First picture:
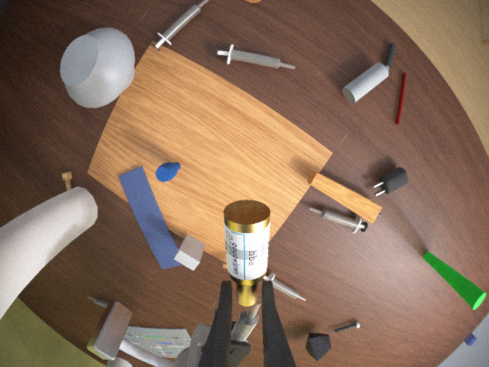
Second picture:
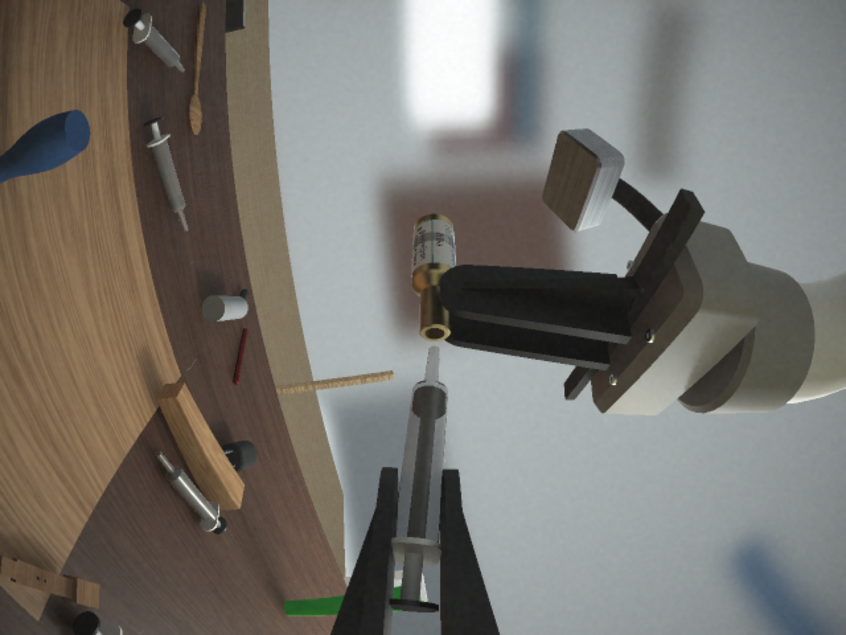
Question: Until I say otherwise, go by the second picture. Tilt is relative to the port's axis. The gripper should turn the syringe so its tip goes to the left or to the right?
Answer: So the tip goes to the left.
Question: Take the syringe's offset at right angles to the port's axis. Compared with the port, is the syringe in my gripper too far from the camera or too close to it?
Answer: It's too far from the camera.
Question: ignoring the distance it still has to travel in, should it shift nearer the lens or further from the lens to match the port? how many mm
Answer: nearer the lens, 6.2 mm
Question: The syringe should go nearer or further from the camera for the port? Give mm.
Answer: Nearer, 6.2 mm.
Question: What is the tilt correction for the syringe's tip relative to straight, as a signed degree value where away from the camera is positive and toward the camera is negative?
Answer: -13°
